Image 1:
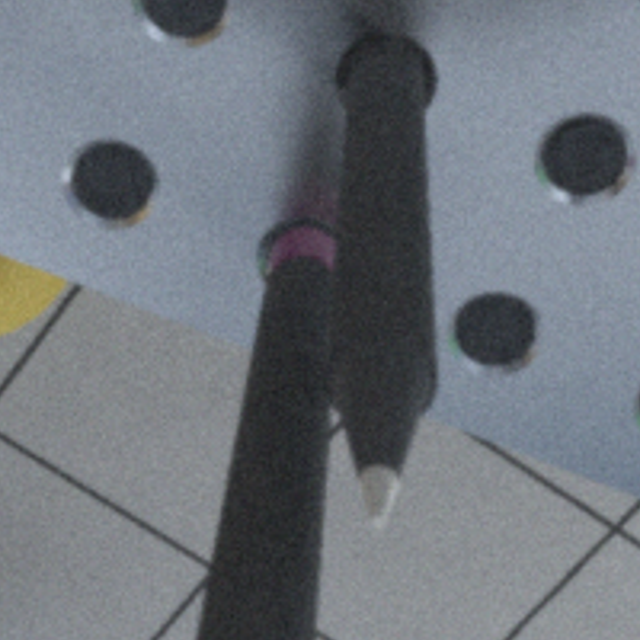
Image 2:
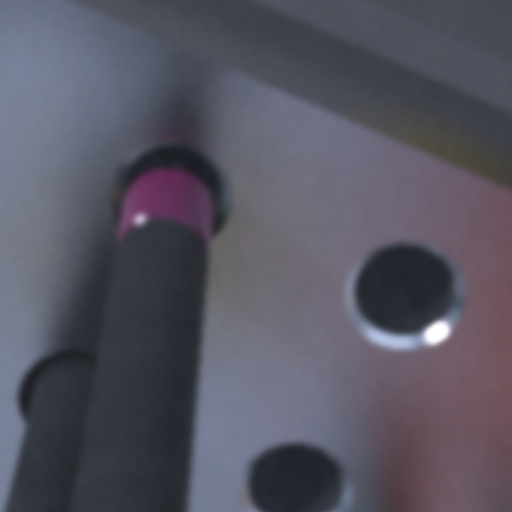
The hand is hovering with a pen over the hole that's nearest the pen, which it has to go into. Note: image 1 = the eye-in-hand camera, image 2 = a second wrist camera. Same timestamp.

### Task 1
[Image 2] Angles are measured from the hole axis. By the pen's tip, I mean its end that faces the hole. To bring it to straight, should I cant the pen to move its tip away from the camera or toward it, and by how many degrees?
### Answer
Tip away from the camera, 5°
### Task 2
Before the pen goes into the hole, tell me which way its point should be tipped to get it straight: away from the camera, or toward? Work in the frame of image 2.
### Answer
Away
